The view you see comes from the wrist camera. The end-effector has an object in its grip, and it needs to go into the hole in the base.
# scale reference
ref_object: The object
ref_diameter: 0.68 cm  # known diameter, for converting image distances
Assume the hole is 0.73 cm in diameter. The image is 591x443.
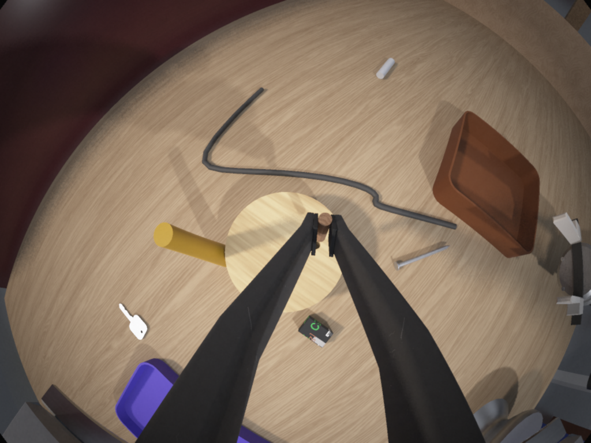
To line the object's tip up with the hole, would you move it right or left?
left
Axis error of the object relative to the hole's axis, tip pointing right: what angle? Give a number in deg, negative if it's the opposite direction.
0.0
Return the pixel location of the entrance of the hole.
(315, 244)
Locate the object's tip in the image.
(320, 237)
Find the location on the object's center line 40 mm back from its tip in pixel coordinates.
(324, 222)
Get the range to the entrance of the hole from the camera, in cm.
18.1 cm
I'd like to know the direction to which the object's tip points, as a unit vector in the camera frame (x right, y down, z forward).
[0.06, 0.26, 0.97]
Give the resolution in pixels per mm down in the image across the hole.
1.2
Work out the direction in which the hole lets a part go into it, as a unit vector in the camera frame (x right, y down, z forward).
[0.06, 0.26, 0.97]
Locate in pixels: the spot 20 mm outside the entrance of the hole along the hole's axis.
(316, 240)
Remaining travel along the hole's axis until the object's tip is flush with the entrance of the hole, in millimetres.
Hard to tell when looking along the axis: about 10 to 29 mm. A look from the side would help.
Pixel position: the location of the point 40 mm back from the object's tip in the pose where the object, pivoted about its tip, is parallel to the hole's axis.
(324, 222)
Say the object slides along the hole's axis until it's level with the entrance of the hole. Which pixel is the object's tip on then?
(318, 243)
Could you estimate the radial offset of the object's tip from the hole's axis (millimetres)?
3 mm
